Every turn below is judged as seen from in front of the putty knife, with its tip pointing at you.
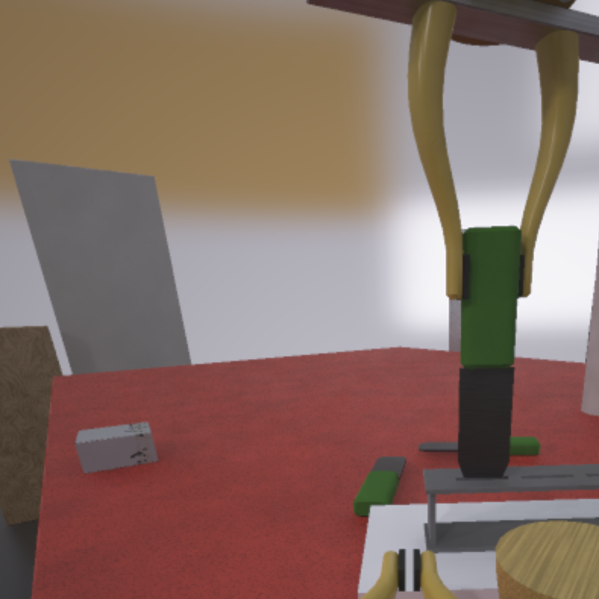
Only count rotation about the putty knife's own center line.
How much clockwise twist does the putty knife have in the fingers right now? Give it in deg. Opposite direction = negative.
-27
